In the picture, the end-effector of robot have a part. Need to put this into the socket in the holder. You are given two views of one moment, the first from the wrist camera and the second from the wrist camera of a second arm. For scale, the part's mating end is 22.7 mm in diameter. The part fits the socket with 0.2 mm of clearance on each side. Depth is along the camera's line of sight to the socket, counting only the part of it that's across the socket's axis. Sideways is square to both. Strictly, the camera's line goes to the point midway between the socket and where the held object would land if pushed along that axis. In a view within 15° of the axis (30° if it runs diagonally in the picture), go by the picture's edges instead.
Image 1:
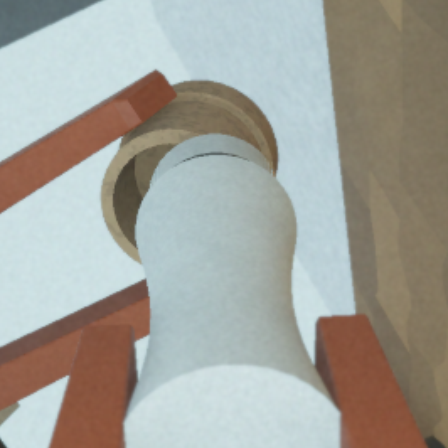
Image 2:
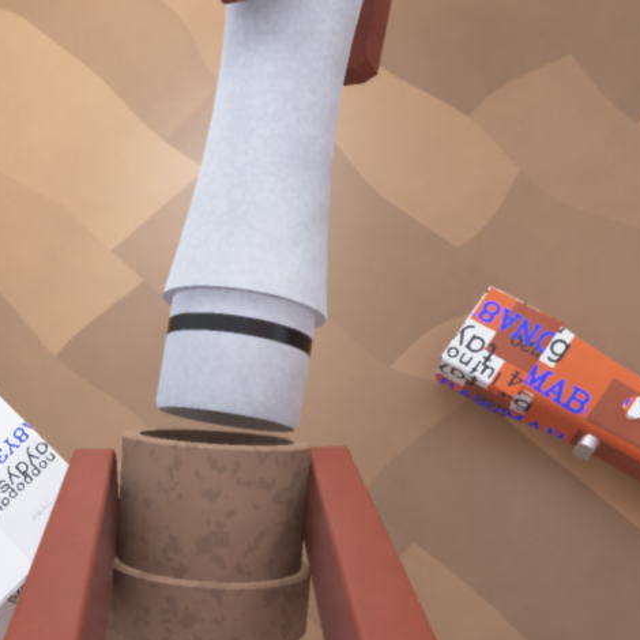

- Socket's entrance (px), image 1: (175, 206)
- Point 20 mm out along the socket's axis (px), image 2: (225, 299)
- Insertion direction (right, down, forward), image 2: [-0.06, 0.99, 0.14]
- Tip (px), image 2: (226, 419)
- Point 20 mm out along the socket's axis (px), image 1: (151, 249)
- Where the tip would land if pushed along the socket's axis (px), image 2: (225, 433)
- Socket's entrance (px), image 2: (216, 437)
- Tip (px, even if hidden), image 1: (213, 195)
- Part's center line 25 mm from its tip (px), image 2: (251, 263)
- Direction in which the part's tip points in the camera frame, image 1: [0.00, -0.48, 0.88]

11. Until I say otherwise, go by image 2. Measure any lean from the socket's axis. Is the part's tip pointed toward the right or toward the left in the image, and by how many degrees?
Toward the left, 5°

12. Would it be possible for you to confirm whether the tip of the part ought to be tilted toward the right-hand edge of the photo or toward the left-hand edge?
It ought to be tilted toward the right-hand edge.
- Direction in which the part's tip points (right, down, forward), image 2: [-0.16, 0.99, -0.01]
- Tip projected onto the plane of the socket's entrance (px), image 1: (215, 191)

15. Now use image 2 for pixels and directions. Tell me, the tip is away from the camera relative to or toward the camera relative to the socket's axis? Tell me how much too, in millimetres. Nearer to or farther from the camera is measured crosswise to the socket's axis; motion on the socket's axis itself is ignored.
Away, 7.9 mm

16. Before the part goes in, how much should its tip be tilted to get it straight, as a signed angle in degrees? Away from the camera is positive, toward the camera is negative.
+9°
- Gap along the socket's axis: 2.2 mm

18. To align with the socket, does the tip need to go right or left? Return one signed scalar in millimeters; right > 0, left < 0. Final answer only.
-1.3

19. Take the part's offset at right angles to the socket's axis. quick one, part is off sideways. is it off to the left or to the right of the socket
to the right

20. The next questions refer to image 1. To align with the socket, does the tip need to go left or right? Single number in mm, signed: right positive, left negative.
-5.2

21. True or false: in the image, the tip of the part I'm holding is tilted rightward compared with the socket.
False

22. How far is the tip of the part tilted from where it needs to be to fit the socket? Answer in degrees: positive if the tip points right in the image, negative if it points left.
-9°
